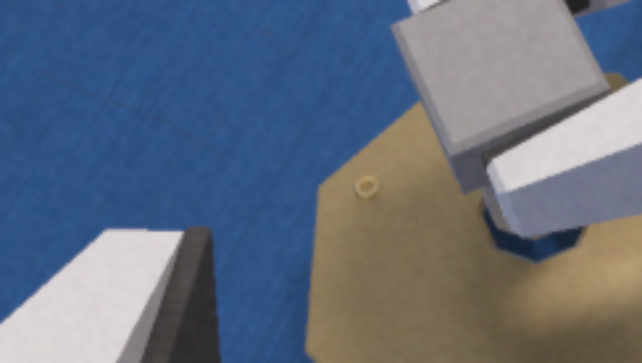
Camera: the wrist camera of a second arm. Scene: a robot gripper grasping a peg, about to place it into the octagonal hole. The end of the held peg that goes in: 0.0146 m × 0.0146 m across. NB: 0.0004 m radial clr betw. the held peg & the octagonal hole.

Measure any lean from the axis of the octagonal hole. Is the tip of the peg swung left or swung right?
It's swung right.
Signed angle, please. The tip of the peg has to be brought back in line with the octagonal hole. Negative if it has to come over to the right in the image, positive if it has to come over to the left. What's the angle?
4°
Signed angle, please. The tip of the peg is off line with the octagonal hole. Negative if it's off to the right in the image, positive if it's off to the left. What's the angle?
-4°
